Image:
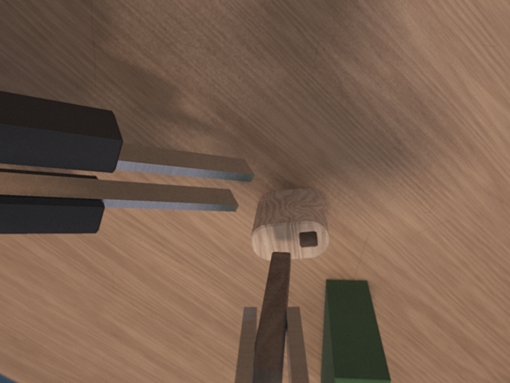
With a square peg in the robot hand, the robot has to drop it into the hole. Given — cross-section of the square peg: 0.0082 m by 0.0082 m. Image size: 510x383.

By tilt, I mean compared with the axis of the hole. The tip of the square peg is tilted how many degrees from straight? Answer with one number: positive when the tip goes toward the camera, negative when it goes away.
-9°
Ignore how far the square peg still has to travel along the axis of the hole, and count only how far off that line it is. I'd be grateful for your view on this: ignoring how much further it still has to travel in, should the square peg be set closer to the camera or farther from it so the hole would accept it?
farther
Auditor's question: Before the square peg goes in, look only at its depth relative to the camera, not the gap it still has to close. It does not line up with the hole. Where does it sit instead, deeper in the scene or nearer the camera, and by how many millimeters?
Nearer the camera, 3.3 mm
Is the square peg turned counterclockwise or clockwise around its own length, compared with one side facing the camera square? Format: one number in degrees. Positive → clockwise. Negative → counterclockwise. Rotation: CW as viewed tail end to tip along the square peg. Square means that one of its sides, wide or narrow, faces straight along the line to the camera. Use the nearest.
-6
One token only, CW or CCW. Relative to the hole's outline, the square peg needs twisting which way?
CCW
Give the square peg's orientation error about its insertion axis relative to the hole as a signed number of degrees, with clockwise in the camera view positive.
7°
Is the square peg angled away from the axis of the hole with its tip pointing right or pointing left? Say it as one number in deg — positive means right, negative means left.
1
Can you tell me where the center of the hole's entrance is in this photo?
(308, 239)
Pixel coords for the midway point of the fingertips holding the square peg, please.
(271, 321)
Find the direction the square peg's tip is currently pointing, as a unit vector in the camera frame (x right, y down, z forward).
[0.08, -0.31, 0.95]
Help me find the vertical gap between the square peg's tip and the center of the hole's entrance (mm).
22.0 mm
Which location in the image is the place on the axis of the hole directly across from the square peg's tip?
(309, 267)
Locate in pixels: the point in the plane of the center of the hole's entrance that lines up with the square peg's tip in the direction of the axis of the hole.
(283, 233)
